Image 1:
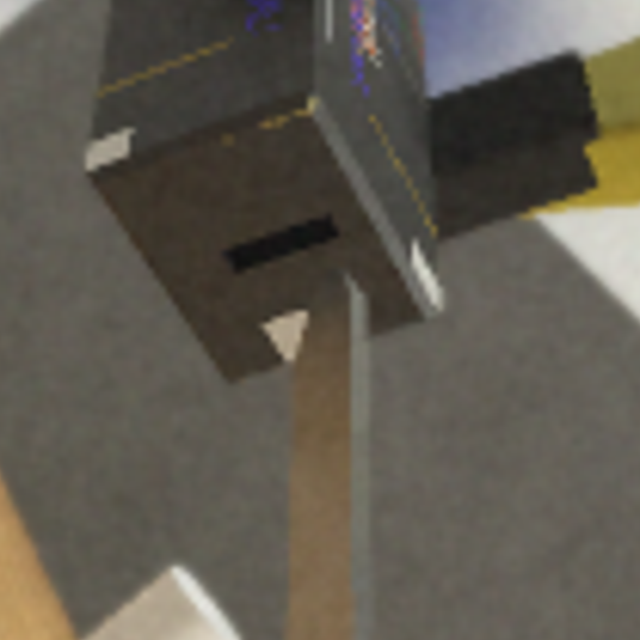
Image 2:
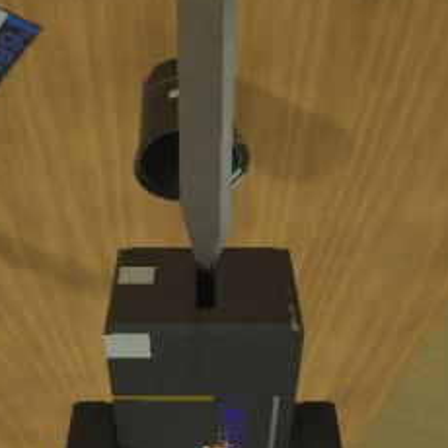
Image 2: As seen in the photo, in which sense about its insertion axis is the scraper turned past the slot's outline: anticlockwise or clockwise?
anticlockwise

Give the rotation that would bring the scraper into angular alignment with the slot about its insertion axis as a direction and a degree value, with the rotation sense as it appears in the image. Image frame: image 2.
clockwise 35 deg

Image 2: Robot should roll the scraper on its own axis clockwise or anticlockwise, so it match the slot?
clockwise

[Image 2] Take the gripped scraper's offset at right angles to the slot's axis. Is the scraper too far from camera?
No

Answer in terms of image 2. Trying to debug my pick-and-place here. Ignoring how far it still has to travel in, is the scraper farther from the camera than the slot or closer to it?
Closer

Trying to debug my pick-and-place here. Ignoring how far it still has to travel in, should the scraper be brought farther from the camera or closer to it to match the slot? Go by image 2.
Farther
